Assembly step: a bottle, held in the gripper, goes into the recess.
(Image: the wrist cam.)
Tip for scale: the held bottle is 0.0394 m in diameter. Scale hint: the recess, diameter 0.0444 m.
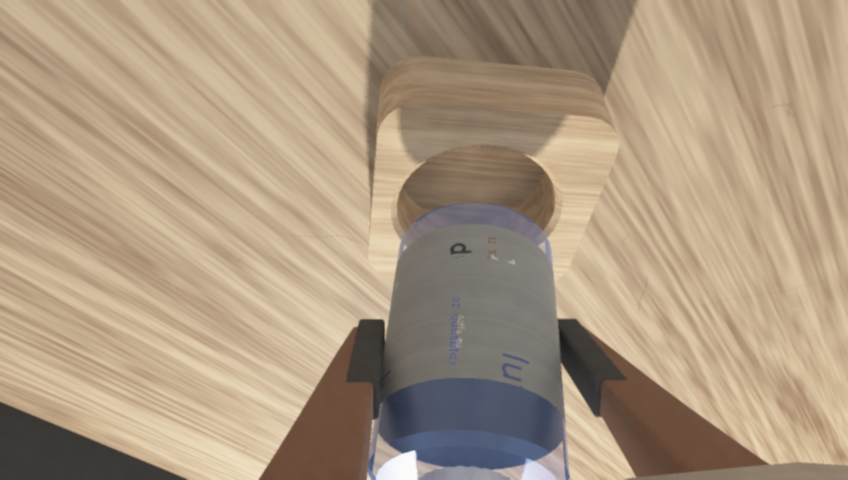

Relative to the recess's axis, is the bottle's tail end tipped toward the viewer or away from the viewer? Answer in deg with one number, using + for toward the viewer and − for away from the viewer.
1
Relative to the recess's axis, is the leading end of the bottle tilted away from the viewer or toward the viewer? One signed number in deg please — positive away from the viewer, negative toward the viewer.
1
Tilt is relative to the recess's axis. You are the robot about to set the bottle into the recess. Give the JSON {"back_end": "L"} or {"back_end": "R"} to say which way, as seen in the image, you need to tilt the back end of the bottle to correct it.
{"back_end": "R"}
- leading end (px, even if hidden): (474, 252)
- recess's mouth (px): (476, 212)
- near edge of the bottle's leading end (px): (469, 203)
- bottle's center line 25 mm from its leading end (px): (472, 331)
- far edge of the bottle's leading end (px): (479, 295)
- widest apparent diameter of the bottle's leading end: 136 px
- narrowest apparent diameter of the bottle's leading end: 92 px
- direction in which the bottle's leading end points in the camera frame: [0.07, -0.72, 0.69]
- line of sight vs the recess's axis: 45°
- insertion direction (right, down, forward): [-0.03, -0.73, 0.69]
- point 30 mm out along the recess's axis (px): (485, 297)
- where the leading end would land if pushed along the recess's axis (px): (470, 211)
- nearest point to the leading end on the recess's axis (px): (481, 253)
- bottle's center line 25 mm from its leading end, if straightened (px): (482, 332)
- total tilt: 6°
